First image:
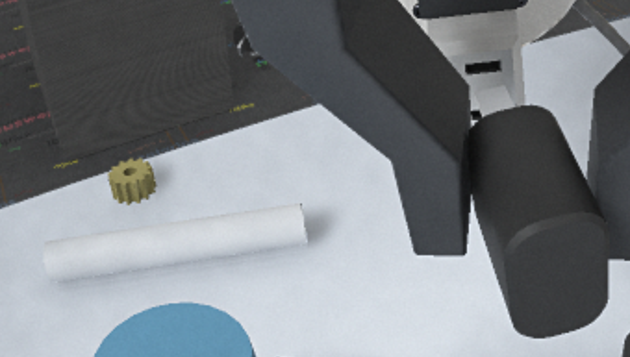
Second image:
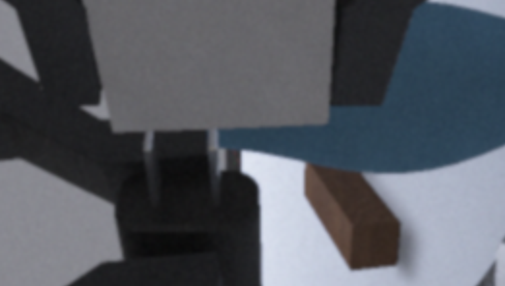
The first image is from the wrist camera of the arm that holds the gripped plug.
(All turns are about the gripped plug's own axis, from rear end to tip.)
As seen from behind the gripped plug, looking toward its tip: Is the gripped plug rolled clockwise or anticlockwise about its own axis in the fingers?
Anticlockwise

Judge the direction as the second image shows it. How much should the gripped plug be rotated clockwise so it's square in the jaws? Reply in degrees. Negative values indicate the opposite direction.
-5

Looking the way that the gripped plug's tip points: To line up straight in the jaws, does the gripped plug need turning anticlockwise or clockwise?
Clockwise

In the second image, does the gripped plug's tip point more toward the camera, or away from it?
Toward
